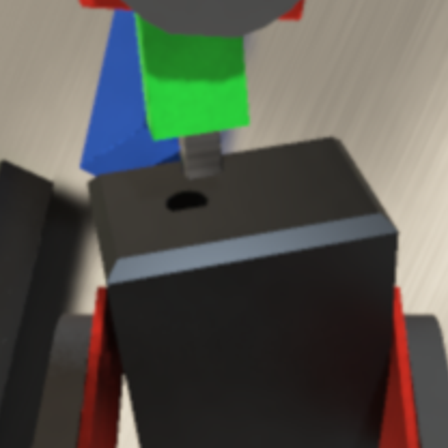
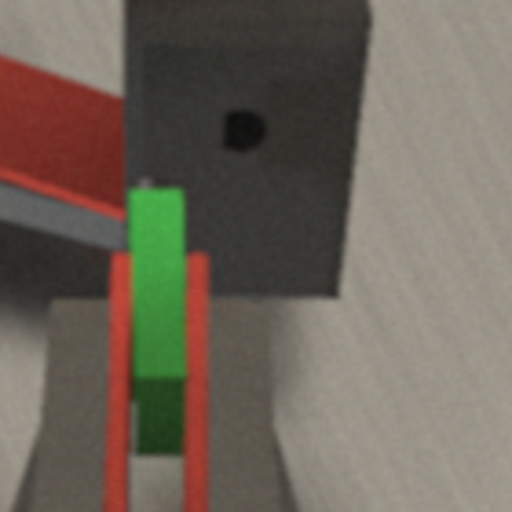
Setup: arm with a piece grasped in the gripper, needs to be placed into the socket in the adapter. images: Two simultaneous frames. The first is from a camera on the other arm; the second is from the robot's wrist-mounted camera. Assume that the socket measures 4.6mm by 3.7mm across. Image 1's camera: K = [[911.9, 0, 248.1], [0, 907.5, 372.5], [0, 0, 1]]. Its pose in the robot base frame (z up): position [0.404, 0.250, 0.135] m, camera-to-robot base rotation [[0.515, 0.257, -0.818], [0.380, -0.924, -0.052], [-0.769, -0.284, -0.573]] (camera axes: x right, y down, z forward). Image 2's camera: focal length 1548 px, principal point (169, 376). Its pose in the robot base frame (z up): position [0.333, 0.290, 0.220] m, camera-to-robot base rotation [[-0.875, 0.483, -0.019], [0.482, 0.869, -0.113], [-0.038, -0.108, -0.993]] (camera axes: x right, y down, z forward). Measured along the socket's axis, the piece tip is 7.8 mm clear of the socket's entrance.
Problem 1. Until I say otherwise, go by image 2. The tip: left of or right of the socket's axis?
left

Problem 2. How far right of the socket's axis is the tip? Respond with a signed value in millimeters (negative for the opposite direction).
-8

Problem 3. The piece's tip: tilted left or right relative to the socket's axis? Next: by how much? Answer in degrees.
left, 1°
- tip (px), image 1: (202, 171)
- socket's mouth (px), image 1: (187, 201)
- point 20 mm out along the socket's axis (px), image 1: (165, 20)
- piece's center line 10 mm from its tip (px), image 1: (193, 72)
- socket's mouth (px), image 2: (240, 132)
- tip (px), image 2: (153, 196)
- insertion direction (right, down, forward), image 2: [-0.02, -0.69, 0.72]
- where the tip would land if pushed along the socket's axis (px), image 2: (153, 141)
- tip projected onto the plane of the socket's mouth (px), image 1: (209, 237)
